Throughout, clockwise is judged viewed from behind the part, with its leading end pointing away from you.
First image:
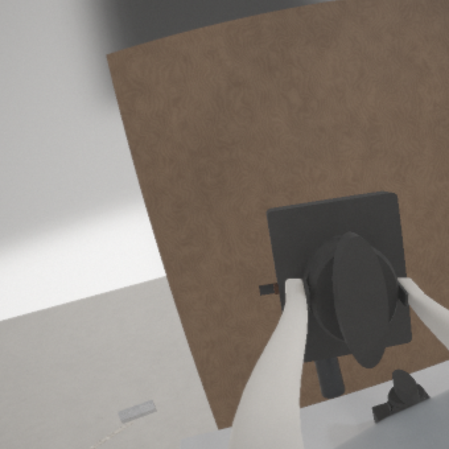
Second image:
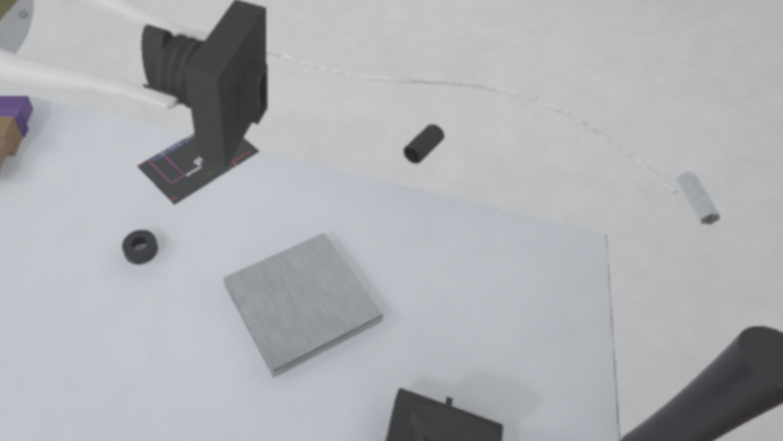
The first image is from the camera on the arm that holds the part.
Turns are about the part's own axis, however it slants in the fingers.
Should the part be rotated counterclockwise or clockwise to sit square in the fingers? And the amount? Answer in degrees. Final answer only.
clockwise, 9.0°
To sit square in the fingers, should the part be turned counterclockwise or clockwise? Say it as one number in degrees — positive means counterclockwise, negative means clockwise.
-9.0
